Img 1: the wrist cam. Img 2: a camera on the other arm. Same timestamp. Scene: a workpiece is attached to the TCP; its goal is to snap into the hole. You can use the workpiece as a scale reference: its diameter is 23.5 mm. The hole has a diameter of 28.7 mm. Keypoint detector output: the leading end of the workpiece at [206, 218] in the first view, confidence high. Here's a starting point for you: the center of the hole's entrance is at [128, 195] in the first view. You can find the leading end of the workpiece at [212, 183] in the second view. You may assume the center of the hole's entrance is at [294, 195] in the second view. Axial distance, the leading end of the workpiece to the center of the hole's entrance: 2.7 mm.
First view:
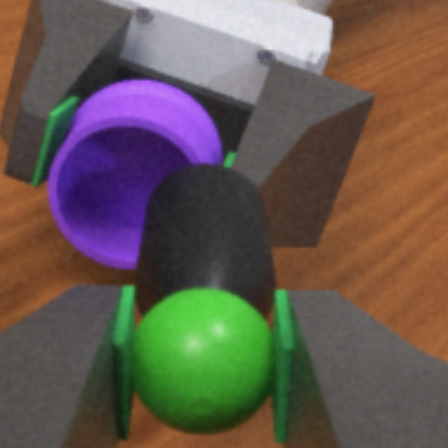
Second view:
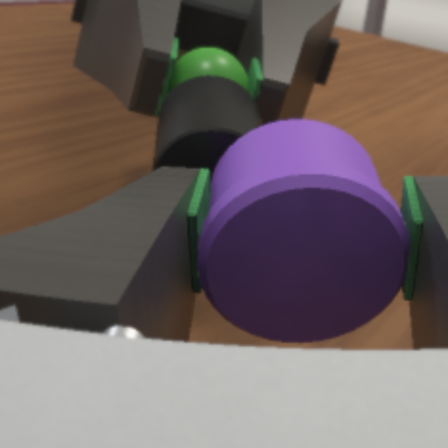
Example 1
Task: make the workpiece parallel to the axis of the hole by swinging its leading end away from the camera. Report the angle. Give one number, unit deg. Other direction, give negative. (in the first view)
0.9

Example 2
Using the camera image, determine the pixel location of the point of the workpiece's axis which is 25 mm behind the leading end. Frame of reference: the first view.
[204, 282]

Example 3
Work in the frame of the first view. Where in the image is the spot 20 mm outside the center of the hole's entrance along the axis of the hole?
[112, 238]

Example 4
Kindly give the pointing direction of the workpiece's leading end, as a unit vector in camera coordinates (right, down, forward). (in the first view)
[0.00, -0.31, 0.95]

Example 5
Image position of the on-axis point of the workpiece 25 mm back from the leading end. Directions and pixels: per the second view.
[209, 127]

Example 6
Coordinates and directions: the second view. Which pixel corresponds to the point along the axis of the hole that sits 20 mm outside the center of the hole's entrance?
[287, 147]

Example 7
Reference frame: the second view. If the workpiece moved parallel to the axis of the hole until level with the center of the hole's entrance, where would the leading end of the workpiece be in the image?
[211, 190]

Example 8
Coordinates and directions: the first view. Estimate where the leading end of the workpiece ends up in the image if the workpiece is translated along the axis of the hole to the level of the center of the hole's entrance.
[206, 213]

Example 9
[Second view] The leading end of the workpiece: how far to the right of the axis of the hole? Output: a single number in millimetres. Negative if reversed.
-16

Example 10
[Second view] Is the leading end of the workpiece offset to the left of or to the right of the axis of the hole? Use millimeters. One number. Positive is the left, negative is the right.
16
